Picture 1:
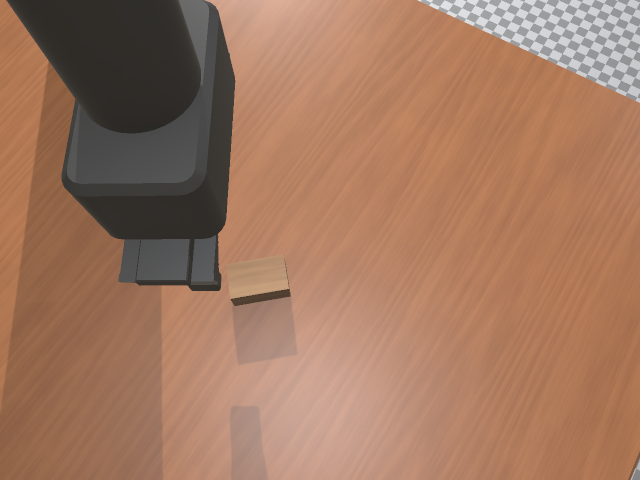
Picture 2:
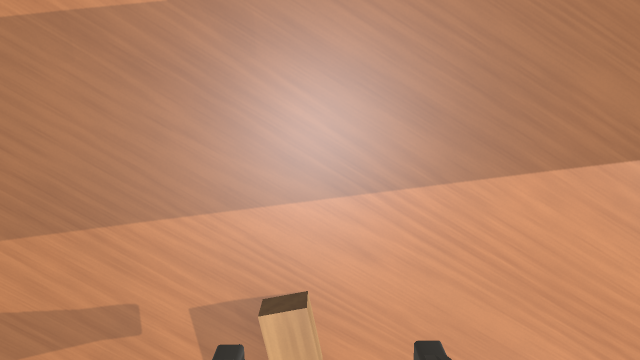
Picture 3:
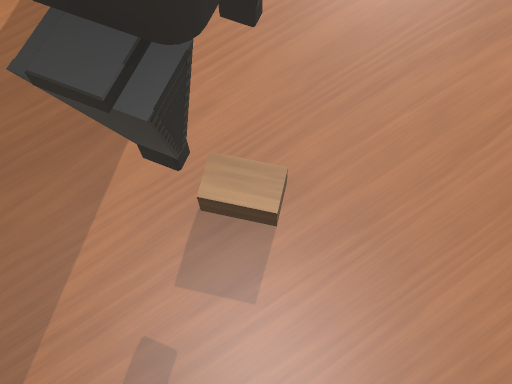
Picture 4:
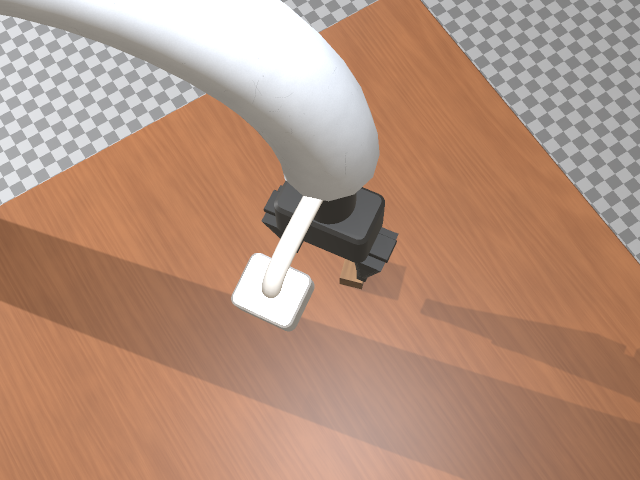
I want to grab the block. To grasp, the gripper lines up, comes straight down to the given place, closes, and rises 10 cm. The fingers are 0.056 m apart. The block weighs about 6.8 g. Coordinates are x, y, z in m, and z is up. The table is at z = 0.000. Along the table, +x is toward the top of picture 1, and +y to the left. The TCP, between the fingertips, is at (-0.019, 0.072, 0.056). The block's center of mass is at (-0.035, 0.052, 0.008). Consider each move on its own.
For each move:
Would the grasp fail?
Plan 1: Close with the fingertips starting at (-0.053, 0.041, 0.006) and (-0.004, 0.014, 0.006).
Yes
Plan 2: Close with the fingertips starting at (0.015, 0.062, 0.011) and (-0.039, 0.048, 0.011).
Yes
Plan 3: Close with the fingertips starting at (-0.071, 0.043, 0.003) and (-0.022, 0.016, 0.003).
Yes
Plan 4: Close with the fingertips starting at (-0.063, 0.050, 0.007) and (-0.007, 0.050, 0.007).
No
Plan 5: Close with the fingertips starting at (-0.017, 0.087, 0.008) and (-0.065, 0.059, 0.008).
Yes
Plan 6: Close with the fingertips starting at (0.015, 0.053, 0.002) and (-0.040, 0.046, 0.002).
Yes
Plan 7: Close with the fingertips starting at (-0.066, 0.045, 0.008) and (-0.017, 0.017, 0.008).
Yes
